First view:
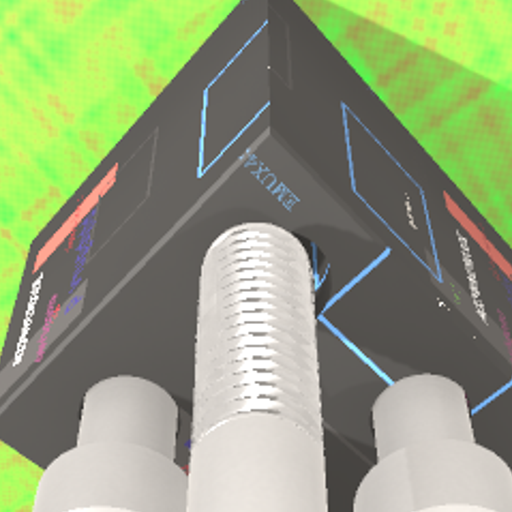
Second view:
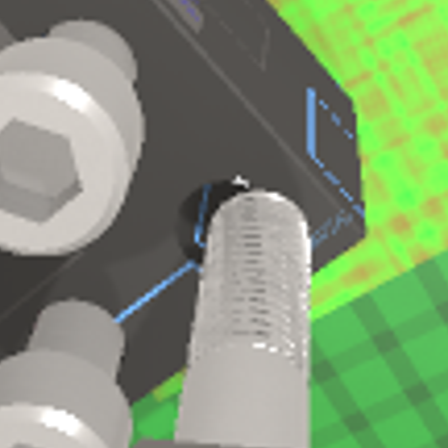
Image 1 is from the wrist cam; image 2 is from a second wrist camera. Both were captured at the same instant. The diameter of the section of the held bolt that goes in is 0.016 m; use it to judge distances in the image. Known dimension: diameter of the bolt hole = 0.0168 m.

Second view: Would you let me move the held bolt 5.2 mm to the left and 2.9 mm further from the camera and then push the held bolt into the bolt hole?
Yes. It's already straight, so go ahead.
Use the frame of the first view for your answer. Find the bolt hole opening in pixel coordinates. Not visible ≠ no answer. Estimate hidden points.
(275, 284)
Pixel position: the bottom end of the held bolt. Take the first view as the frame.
(256, 273)
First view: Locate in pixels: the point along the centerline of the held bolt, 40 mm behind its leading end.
(257, 449)
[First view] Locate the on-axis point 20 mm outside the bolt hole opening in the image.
(277, 360)
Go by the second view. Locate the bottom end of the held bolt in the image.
(259, 235)
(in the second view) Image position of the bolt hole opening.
(227, 229)
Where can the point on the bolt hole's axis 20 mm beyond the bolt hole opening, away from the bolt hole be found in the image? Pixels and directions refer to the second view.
(218, 290)
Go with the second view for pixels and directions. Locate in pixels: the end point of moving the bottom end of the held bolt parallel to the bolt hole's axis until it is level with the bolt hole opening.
(261, 217)
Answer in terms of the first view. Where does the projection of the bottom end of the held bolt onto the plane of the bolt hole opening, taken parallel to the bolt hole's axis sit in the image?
(256, 250)
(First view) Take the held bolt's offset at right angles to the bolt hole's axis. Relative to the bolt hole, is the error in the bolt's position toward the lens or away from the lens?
Toward the lens
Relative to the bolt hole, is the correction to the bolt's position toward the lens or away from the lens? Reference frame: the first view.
Away from the lens
